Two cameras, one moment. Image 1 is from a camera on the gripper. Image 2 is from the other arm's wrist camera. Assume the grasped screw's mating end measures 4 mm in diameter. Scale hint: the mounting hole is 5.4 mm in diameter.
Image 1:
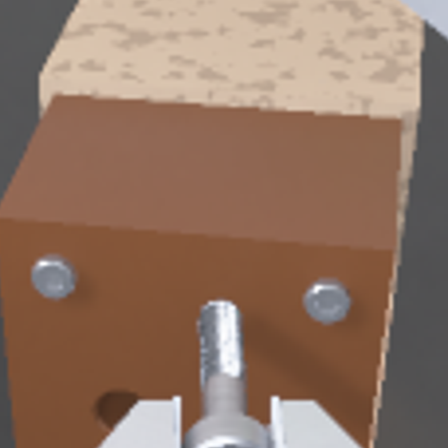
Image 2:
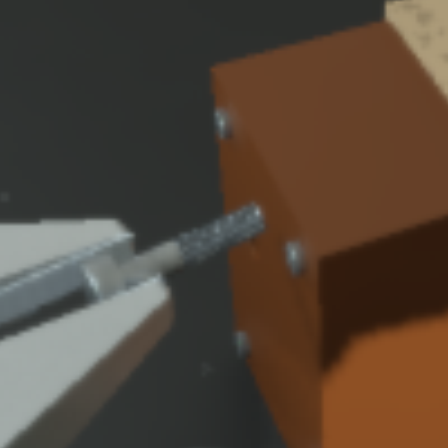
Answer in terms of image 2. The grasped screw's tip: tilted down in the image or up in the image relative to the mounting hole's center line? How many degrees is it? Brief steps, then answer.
Tip at [258, 217]
20 mm back along its center line: [108, 286]
If it were straight, that would be at [98, 268]
The difference has a component of 20.7 px down in the image
At about 8.51 px/mm, that's 20.7 / 8.51 = 2.4 mm
Its rear end leans asin(2.4 / 20) = 7° that way, so its tip points up in the image
So: 7° up

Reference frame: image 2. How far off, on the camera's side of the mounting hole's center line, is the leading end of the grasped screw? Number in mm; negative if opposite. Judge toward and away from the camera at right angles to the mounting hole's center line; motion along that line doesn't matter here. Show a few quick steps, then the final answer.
Image 2: tip at [258, 217], mounting hole at [250, 237]
Image 1: tip at [220, 316], mounting hole at [123, 414]
Let g be the gap along the axis, d the offset away from image 2's camera, and s the offset downward in image 2
s ≈ -2.1 mm
In image 2 it looks -1.6 mm out along the axis: 0.98 g + 0.2 d = -1.6
In image 1 it looks -11.1 mm out along the axis: 0.64 g + 0.68 d + 0.36 s = -11.1
Solving: g = 1.8 mm, d = -16.9 mm
So: 16.9

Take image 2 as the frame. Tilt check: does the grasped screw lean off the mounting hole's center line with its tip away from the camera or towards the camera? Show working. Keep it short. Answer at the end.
If it were straight, the grasped screw would be seen about 78° from end-on
It's seen about 72° from end-on
Its rear end leans 78 - 72 = 6° towards the camera, so its tip points away from the camera
So: away

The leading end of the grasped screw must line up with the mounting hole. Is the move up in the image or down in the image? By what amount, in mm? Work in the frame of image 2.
2.1 mm down
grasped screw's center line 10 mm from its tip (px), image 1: [223, 383]
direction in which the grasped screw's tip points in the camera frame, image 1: [0.00, -0.68, 0.74]
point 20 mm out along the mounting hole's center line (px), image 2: [105, 283]
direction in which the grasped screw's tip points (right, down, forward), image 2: [0.81, -0.36, 0.46]
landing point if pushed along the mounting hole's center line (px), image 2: [272, 213]
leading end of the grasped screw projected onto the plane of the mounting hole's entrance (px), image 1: [222, 305]
